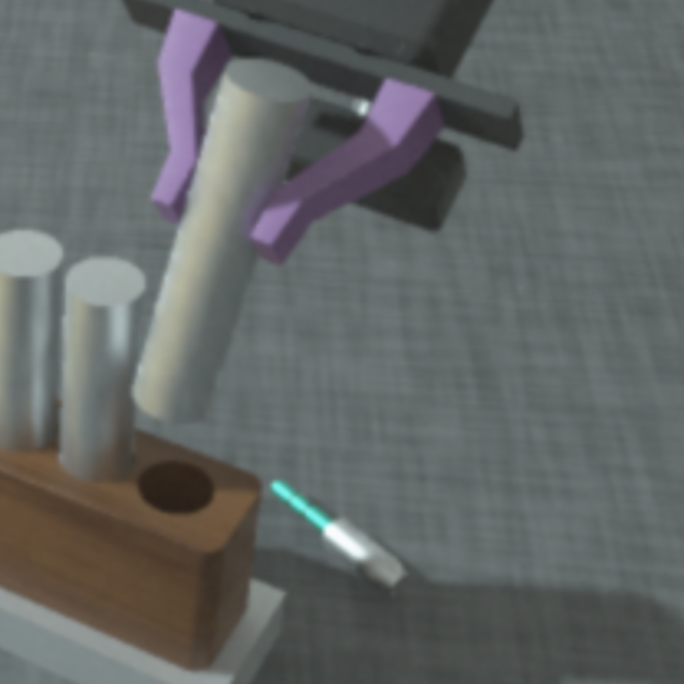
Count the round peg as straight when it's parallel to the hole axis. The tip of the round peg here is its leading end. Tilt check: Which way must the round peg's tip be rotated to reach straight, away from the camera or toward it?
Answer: The tip must be rotated 7° away from the camera.
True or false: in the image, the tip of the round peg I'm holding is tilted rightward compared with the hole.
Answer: False
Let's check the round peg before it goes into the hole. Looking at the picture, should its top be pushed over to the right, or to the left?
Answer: Left
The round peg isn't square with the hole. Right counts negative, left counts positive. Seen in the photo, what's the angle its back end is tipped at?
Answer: -10°
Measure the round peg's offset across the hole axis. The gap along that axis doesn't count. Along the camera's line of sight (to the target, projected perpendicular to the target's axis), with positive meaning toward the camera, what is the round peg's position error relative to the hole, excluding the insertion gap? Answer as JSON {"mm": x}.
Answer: {"mm": 10}
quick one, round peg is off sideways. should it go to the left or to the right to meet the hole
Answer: to the right
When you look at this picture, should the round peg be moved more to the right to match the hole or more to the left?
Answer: right
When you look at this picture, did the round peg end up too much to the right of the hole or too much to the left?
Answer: left
